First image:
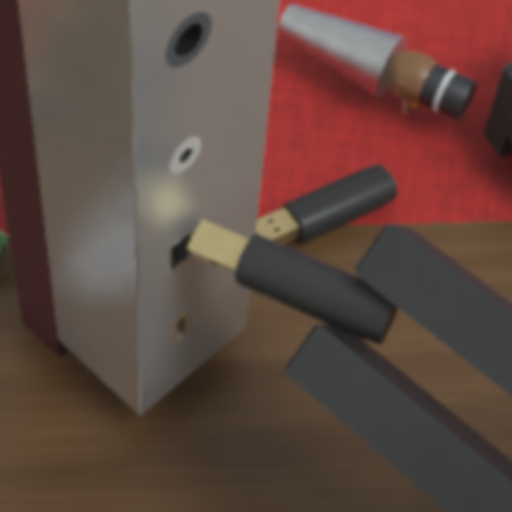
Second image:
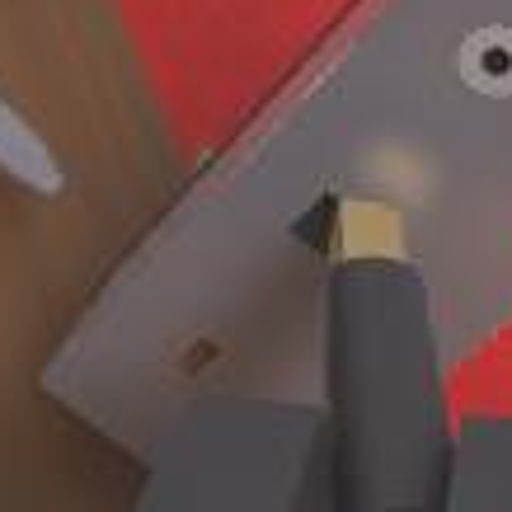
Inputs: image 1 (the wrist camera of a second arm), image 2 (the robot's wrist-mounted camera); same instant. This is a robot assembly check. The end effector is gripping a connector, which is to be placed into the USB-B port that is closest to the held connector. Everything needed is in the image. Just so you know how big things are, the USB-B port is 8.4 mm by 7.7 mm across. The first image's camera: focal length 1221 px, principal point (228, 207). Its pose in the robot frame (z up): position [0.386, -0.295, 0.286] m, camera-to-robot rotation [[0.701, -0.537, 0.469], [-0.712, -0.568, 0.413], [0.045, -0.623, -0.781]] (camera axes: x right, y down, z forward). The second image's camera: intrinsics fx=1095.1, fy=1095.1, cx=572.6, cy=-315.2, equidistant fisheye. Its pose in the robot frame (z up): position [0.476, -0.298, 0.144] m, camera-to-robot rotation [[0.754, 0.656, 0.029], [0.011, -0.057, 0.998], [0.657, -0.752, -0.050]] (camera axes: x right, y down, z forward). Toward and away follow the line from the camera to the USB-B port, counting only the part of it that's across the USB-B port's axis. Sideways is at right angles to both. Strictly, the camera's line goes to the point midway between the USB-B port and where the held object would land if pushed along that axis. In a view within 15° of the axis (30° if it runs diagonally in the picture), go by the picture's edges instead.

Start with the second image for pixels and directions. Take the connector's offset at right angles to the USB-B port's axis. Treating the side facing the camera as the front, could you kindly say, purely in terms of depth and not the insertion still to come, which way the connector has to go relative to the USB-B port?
Toward the back
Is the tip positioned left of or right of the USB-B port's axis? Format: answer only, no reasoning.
right
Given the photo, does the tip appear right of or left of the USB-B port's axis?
right
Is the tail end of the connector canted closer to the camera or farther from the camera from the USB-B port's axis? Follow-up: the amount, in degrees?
farther, 6 degrees
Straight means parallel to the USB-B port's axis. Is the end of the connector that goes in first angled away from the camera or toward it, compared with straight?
toward
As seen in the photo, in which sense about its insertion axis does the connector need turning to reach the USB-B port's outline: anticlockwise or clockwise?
clockwise
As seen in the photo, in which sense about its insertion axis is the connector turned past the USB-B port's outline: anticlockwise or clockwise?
anticlockwise
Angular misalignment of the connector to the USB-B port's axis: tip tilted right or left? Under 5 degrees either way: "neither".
left
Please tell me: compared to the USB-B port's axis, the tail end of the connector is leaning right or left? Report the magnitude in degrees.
right, 16 degrees
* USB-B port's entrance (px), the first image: (183, 249)
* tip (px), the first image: (197, 237)
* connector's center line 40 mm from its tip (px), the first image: (364, 310)
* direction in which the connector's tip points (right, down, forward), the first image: [-0.89, -0.38, 0.26]
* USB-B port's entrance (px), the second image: (331, 228)
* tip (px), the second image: (364, 224)
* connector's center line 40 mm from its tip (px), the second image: (396, 493)
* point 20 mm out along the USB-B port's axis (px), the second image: (294, 319)
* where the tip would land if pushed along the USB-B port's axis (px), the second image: (368, 215)
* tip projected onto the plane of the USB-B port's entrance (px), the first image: (190, 231)
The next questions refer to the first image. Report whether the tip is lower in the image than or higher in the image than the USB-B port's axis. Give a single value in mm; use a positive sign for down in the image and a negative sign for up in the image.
-4.1
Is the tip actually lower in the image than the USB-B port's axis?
no
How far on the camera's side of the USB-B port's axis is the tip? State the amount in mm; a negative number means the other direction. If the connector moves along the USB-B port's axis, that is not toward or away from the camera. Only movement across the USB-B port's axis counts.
3.4
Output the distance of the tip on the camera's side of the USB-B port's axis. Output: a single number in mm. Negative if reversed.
3.4
